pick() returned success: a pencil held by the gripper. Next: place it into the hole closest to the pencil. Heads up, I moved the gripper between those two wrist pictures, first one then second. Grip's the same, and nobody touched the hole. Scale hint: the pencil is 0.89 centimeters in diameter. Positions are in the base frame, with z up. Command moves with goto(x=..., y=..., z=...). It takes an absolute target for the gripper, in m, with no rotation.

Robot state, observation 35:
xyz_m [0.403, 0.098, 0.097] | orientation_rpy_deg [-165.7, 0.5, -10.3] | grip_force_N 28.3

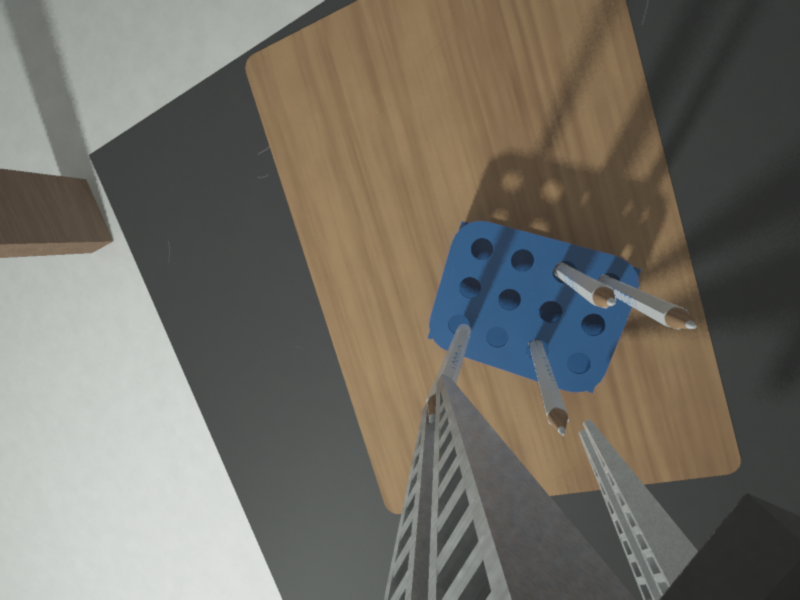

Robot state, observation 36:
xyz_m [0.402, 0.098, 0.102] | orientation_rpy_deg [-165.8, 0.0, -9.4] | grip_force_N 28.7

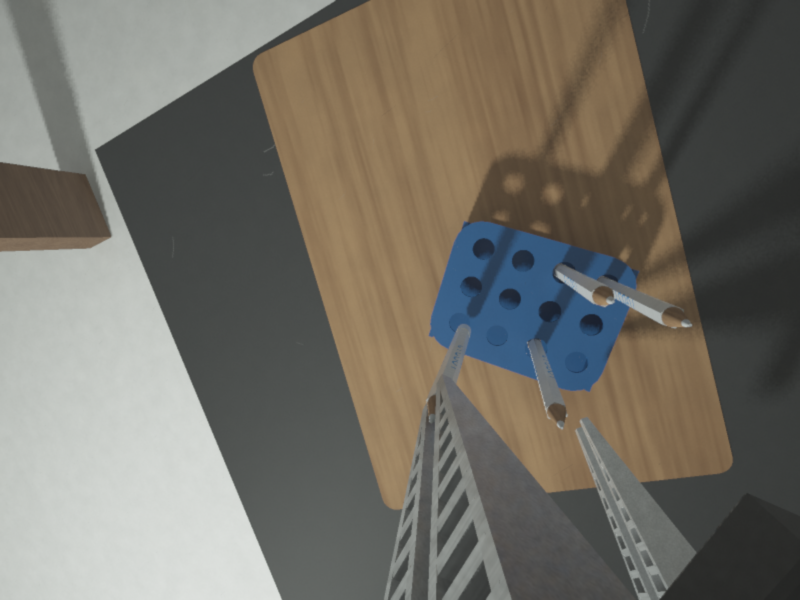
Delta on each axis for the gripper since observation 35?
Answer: [-0.001, 0.000, 0.005]
